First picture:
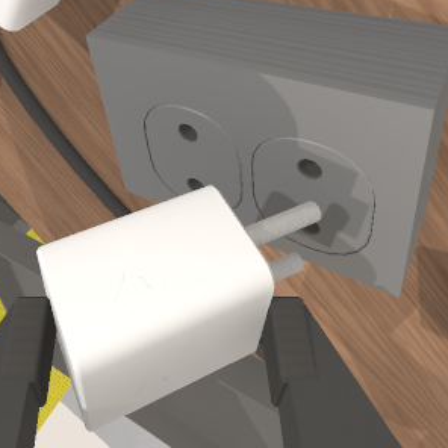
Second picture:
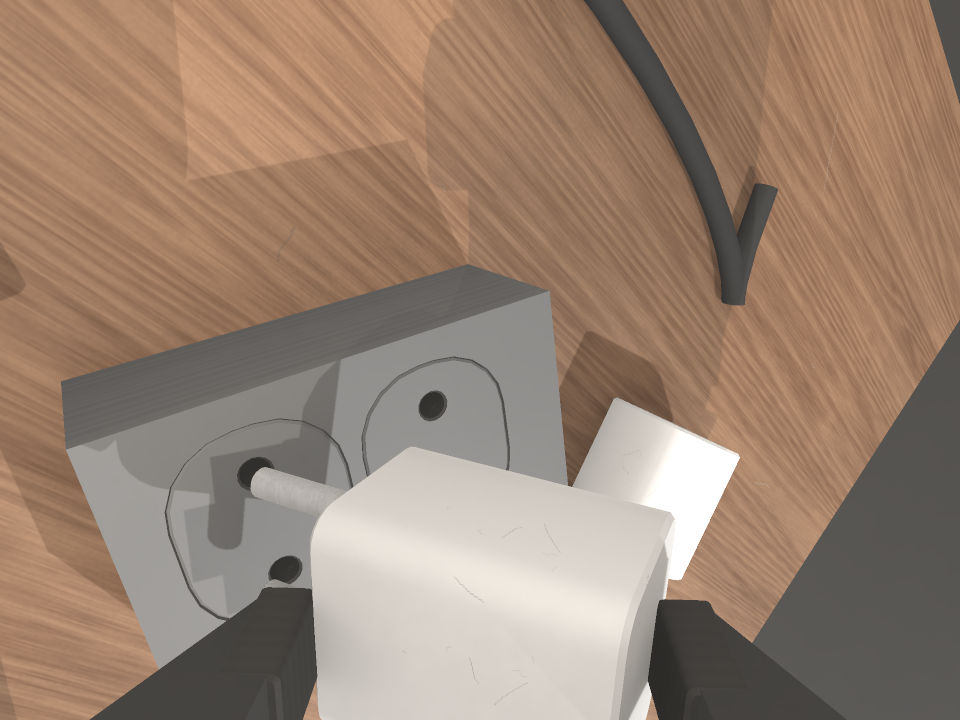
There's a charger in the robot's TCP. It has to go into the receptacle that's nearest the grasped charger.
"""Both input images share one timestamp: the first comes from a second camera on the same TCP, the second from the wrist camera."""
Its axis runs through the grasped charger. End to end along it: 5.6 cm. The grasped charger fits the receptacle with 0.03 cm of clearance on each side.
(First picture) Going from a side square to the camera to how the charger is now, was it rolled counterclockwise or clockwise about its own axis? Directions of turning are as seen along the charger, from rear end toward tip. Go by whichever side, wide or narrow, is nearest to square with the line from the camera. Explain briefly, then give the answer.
Across its tip, its midline runs from (301, 229) to (313, 243)
Square to the camera, that would run from (303, 227) to (311, 245)
So it's rolled about 26° counterclockwise
=> counterclockwise
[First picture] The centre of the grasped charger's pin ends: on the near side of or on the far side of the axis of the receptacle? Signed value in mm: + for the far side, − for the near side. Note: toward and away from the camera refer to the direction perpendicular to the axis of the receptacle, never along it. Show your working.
The first picture: tip at (307, 236), receptacle at (308, 198)
The second picture: tip at (263, 538), receptacle at (271, 524)
Let g be the gap along the axis, d the offset away from the first picture's camera, and s the offset to the right in the first picture
s ≈ 3.3 mm
In the first picture it looks 7.4 mm out along the axis: 0.77 g + 0.64 d - 0.01 s = 7.4
In the second picture it looks 1.2 mm out along the axis: 0.54 g - 0.75 d - 0.37 s = 1.2
Solving: g = 7.7 mm, d = 2.3 mm
=> 2.3
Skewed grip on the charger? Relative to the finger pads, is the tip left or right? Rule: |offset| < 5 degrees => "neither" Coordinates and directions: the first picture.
right
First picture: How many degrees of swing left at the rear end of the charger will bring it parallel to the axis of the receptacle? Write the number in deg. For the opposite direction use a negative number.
-33
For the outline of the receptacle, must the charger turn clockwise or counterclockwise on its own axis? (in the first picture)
counterclockwise
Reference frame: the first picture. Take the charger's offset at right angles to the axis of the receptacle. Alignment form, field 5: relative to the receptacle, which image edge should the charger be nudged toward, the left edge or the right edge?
Left edge
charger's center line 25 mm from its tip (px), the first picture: (208, 278)
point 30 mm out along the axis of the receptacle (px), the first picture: (254, 304)
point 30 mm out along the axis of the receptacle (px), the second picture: (336, 637)
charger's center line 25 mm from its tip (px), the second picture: (408, 590)
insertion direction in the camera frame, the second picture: [-0.52, -0.27, 0.81]
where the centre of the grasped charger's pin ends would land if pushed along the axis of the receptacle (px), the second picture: (250, 514)
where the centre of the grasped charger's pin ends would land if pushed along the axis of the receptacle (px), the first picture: (319, 211)
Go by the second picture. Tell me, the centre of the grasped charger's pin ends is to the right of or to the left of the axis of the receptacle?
left
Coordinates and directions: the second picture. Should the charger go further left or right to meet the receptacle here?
right
